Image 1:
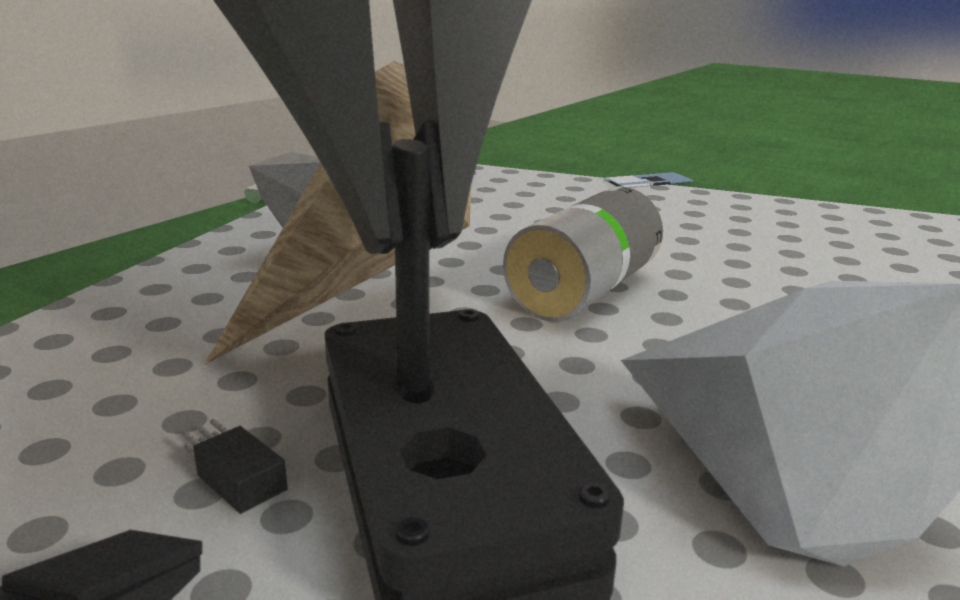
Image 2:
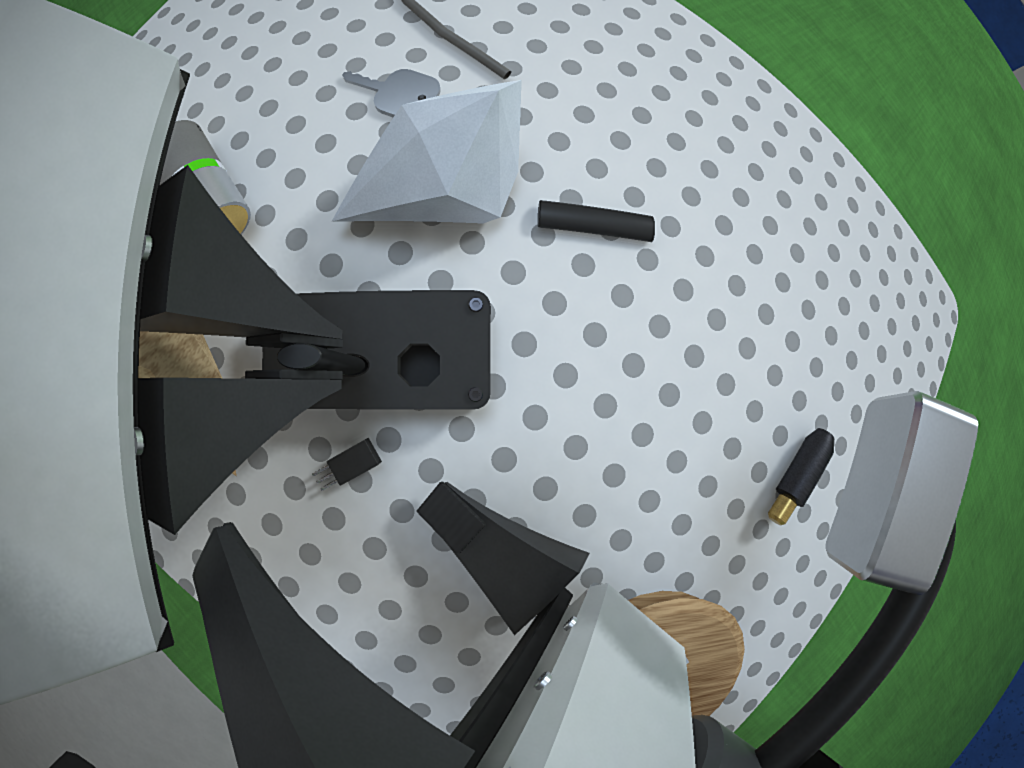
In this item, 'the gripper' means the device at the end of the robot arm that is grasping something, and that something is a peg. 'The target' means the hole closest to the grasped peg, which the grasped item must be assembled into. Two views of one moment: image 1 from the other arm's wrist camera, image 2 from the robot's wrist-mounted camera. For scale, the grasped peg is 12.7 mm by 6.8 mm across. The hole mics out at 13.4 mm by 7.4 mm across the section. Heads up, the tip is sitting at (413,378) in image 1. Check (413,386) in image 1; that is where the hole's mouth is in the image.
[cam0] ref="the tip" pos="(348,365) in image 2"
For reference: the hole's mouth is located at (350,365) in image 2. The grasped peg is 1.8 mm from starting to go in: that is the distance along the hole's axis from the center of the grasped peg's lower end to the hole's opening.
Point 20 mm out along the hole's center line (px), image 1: (412,304)
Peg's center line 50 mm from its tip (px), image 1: (411,156)
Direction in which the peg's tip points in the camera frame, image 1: [-0.03, 0.92, 0.40]
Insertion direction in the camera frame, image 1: [-0.03, 0.92, 0.40]
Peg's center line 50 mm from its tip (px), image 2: (301,356)
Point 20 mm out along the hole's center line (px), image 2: (335,362)
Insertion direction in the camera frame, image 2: [-0.10, 0.00, 0.99]
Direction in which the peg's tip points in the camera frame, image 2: [-0.10, 0.00, 0.99]
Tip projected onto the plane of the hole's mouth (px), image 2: (349,365)
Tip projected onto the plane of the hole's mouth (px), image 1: (413,385)

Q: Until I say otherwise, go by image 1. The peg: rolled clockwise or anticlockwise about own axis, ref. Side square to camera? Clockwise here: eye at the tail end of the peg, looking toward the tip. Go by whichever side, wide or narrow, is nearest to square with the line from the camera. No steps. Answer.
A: Anticlockwise
